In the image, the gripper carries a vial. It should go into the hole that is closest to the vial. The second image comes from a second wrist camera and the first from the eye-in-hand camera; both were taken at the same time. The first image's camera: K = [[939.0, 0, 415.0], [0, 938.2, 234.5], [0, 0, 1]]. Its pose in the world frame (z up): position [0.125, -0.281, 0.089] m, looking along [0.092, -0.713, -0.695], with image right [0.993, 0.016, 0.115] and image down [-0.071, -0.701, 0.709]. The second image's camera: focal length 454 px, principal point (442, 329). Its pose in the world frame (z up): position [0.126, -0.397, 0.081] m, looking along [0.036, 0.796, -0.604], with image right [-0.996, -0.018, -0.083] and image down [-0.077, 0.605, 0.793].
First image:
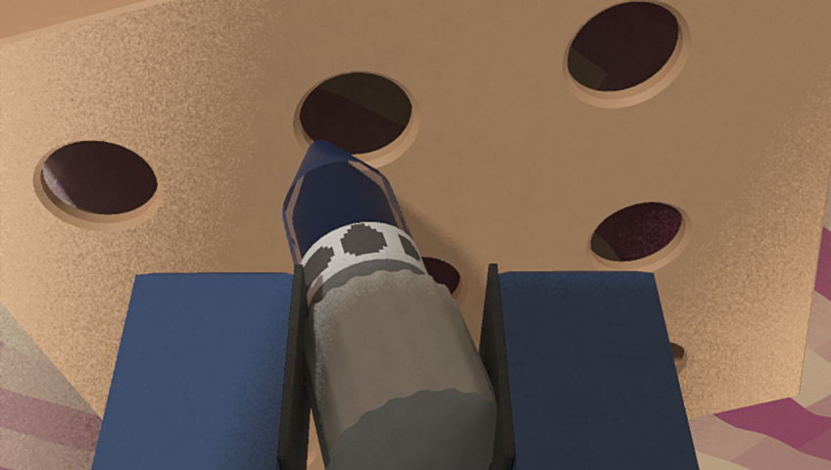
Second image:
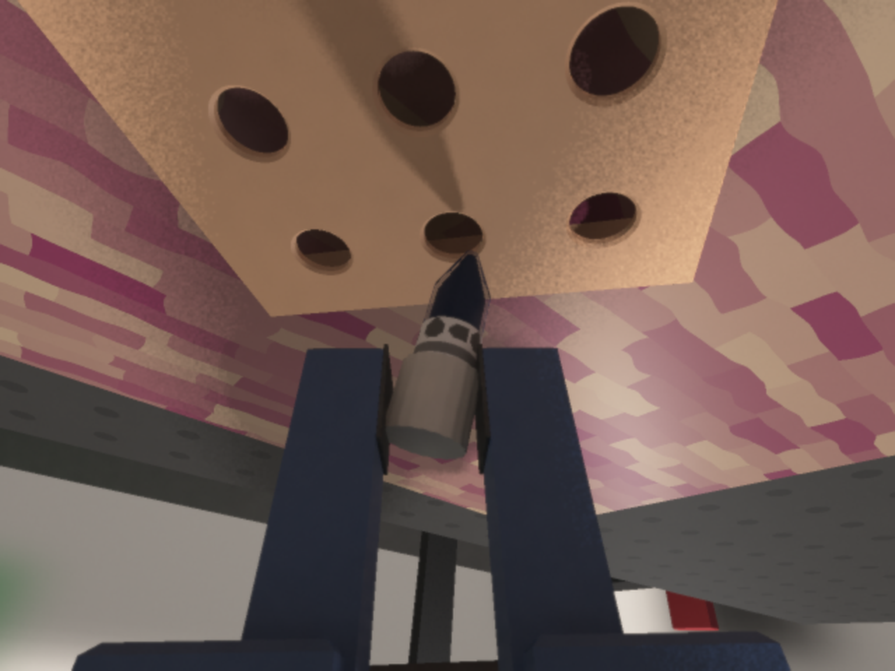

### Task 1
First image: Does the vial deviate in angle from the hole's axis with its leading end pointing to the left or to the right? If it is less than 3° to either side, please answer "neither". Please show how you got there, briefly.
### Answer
Leading end at (320, 151)
30 mm back along its center line: (396, 384)
If it were straight, that would be at (338, 417)
The difference has a component of 60.4 px to the right
At about 13.88 px/mm, that's 60.4 / 13.88 = 4.4 mm
Its tail end leans asin(4.4 / 30) = 8° that way, so its leading end points to the left
=> Left
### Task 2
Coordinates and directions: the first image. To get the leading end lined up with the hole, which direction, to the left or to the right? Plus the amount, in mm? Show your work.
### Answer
Leading end at (320, 151), hole at (357, 123)
Gap along the axis ≈ 4.0 mm
Pushed straight in, it lands at (318, 124)
Its miss has a component of 38.6 px to the left
Scale that way ≈ 10.2 px/mm
Offset = 38.6 / 10.2 = 3.8 mm
=> Right, 3.8 mm
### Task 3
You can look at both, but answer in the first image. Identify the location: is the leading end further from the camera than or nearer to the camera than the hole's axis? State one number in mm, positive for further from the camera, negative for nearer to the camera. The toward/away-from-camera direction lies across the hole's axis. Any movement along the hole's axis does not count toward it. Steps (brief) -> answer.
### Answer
The first image: leading end at (320, 151), hole at (357, 123)
The second image: leading end at (471, 255), hole at (452, 238)
Let g be the gap along the axis, d the offset away from the first image's camera, and s the offset to the right in the first image
s ≈ -3.8 mm
In the first image it looks 2.2 mm out along the axis: 0.63 g + 0.78 d + 0.03 s = 2.2
In the second image it looks 2.6 mm out along the axis: 0.66 g - 0.75 d + 0.05 s = 2.6
Solving: g = 4.0 mm, d = -0.2 mm
=> -0.2
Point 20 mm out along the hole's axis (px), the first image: (374, 273)
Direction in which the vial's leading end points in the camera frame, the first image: [-0.26, -0.62, 0.74]
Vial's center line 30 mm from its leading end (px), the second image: (433, 404)
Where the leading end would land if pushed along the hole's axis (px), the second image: (472, 240)
